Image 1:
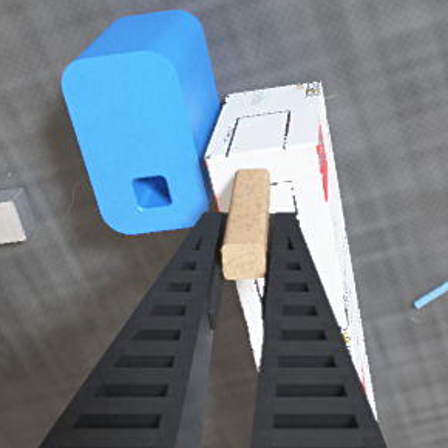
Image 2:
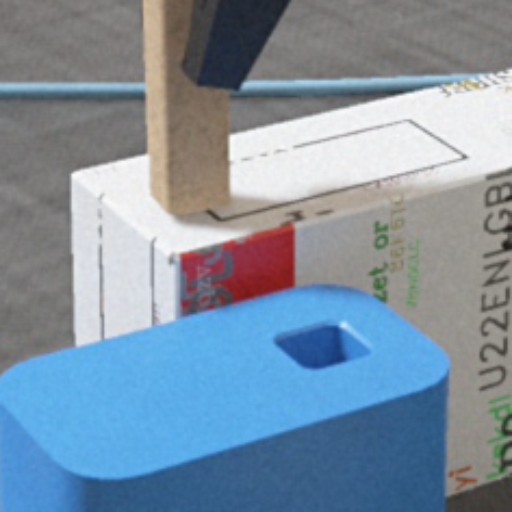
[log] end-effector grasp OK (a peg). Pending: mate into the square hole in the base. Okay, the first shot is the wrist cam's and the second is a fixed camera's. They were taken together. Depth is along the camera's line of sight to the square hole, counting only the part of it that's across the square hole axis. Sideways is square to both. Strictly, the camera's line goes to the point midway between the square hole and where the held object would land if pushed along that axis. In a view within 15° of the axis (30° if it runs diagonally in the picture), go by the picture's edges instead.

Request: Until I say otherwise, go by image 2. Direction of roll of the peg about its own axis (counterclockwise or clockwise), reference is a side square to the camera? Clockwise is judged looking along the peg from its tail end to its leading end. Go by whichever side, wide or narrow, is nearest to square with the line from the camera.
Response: counterclockwise
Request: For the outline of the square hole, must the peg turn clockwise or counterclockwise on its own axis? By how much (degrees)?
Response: 8° counterclockwise
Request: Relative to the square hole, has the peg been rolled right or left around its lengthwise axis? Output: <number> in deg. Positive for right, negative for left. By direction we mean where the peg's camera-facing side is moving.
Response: -8
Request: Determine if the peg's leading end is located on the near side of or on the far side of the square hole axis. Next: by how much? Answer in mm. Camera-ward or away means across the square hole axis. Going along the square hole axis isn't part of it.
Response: 23.2 mm to the far side
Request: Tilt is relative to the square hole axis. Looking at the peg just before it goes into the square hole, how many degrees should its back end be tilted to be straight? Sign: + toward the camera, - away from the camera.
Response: +2°
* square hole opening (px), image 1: (151, 193)
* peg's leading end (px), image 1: (253, 183)
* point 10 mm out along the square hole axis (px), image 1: (142, 211)
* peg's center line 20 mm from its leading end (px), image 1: (248, 222)
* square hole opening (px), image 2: (323, 344)
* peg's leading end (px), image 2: (190, 197)
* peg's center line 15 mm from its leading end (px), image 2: (187, 83)
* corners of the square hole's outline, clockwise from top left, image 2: (271, 337), (337, 319), (376, 351), (309, 370)
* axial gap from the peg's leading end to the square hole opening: 7.9 mm
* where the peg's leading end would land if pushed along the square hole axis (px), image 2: (190, 255)
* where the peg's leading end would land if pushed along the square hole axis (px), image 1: (256, 170)
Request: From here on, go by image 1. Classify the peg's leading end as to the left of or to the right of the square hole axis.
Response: right
